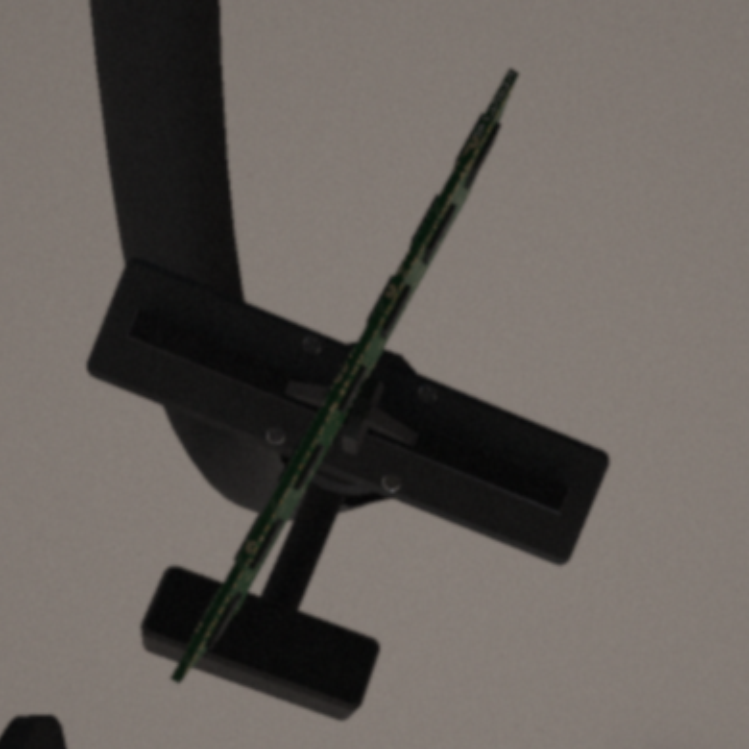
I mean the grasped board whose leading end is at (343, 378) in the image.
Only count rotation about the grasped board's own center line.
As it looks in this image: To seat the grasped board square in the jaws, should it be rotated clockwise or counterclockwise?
counterclockwise
